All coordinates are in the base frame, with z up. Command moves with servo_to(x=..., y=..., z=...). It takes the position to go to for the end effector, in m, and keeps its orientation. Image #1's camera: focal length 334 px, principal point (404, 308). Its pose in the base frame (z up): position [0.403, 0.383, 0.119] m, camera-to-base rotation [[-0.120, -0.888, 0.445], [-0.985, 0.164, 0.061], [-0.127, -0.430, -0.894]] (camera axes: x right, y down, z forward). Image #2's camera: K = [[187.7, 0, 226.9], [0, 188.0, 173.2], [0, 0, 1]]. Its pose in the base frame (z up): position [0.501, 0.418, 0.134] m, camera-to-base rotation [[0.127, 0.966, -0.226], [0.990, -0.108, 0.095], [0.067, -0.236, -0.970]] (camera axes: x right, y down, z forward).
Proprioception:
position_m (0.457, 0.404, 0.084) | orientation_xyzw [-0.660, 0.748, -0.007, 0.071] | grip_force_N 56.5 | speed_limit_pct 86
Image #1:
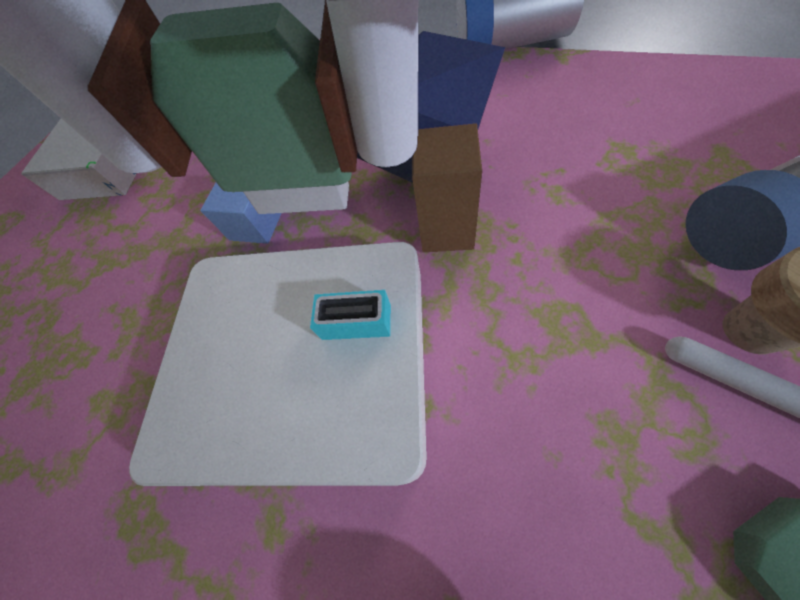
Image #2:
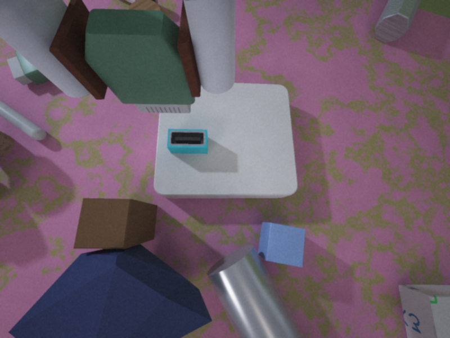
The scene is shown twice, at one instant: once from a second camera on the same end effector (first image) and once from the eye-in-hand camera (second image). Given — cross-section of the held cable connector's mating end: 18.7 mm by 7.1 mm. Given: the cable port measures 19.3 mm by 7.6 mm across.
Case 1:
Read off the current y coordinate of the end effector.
0.404 m
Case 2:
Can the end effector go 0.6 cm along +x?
servo_to(x=0.463, y=0.404, z=0.084)
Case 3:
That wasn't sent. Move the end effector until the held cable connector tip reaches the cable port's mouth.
servo_to(x=0.452, y=0.407, z=0.042)
